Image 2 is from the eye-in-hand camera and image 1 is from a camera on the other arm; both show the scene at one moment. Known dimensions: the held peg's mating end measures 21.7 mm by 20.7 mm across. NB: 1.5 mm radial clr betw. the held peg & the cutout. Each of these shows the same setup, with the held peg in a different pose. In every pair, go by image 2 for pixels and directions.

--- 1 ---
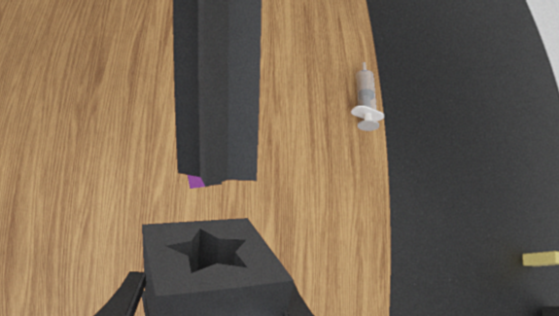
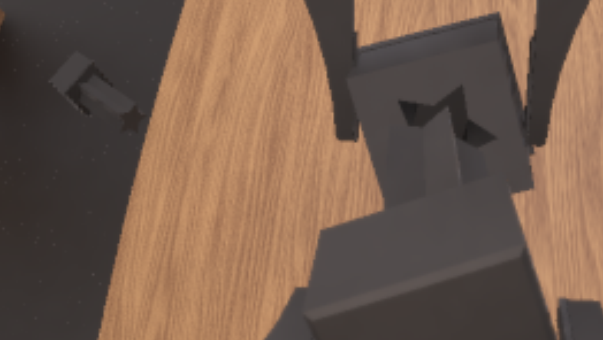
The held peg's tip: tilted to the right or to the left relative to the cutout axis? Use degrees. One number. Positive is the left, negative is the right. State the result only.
4.4
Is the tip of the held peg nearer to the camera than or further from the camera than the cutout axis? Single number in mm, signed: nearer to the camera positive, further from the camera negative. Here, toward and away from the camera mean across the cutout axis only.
4.2
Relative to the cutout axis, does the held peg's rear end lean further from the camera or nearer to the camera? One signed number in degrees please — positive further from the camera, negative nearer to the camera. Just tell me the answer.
-0.9
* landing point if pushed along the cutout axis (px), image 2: (437, 117)
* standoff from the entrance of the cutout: 26.7 mm

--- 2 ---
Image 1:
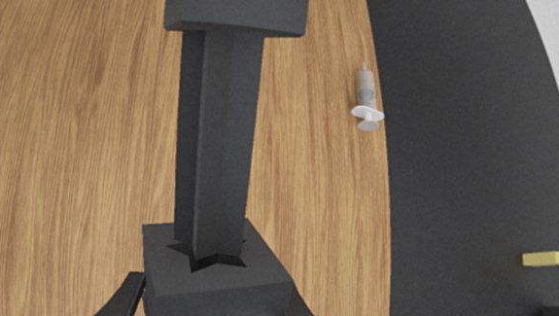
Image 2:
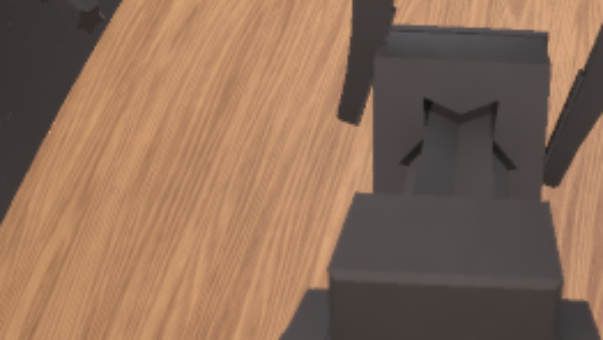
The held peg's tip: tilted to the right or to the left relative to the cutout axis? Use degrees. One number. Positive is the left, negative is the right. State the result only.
0.0
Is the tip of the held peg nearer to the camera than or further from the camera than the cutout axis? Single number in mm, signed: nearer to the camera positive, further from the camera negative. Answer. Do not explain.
0.0
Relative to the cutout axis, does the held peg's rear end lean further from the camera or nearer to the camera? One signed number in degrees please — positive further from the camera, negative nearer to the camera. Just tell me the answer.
0.0
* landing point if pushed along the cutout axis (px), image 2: (458, 147)
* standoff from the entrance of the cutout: 2.6 mm
